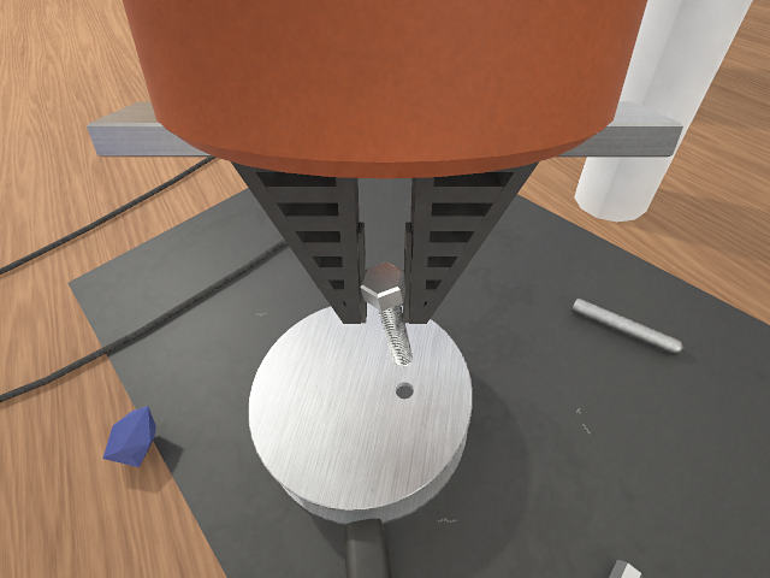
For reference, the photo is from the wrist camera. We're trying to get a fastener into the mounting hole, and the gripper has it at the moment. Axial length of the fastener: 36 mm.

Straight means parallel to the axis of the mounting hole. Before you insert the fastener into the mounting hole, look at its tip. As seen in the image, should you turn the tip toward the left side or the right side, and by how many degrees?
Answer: The left side, 5 degrees
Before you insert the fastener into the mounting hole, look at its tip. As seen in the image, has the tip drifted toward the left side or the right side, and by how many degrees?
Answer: The right side, 5 degrees
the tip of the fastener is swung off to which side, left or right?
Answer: right
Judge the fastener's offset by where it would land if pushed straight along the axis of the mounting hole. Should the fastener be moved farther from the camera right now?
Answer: Yes
